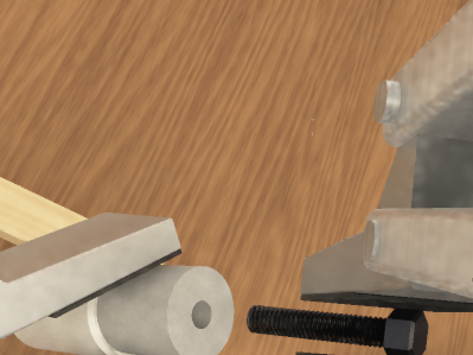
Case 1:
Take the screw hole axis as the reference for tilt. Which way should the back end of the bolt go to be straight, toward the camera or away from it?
Toward the camera, by 12°.
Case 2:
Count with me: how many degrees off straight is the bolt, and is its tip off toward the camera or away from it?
12 degrees, toward the camera.
